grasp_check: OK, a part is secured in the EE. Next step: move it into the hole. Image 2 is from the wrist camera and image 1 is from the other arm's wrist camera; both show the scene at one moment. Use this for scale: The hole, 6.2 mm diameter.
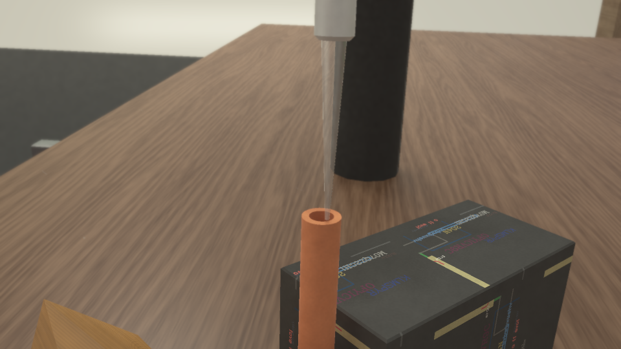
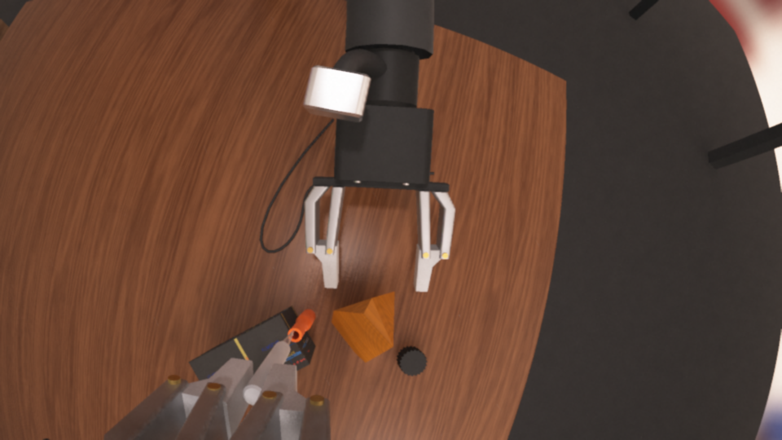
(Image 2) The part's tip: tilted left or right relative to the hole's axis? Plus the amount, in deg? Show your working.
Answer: Tip at [293, 330]
50 mm back along its center line: [279, 352]
If it were straight, that would be at [280, 347]
The difference has a component of 0.7 px left
At about 1.86 px/mm, that's 0.7 / 1.86 = 0.4 mm
Its rear end leans asin(0.4 / 50) = 0° that way
=> 0°

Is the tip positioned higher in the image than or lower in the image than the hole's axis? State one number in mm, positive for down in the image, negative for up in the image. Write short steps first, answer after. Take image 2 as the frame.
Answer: Tip at [293, 330], hole at [294, 335]
Gap along the axis ≈ 0.7 mm
Pushed straight in, it lands at [293, 330]
Its miss has a component of 4.7 px up in the image
Scale that way ≈ 1.43 px/mm
Offset = 4.7 / 1.43 = 3.3 mm
=> -3.3

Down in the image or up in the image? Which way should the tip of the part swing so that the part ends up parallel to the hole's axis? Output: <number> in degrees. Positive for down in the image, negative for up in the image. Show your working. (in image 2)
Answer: Tip at [293, 330]
50 mm back along its center line: [279, 352]
If it were straight, that would be at [280, 347]
The difference has a component of 5.5 px down in the image
At about 1.82 px/mm, that's 5.5 / 1.82 = 3.0 mm
Its rear end leans asin(3.0 / 50) = 3° that way, so its tip points up in the image
=> 3

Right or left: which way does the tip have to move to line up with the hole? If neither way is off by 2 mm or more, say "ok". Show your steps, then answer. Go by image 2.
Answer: Tip at [293, 330], hole at [294, 335]
Gap along the axis ≈ 0.7 mm
Pushed straight in, it lands at [293, 330]
Its miss has a component of 1.1 px left
Scale that way ≈ 1.45 px/mm
Offset = 1.1 / 1.45 = 0.8 mm
=> ok
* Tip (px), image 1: [327, 219]
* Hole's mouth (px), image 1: [321, 216]
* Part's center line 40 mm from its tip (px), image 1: [333, 48]
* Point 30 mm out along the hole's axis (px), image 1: [326, 95]
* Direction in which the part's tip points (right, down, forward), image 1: [-0.03, 0.96, 0.29]
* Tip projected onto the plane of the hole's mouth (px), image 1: [326, 221]

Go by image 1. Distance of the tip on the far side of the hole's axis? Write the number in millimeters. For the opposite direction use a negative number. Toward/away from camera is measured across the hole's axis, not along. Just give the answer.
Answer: -3.1

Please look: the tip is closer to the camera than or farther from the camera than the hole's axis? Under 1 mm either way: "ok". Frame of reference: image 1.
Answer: Closer

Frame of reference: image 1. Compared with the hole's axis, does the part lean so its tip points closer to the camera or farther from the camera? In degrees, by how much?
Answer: Closer, 4°

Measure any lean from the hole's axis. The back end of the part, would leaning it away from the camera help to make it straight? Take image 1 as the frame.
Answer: No
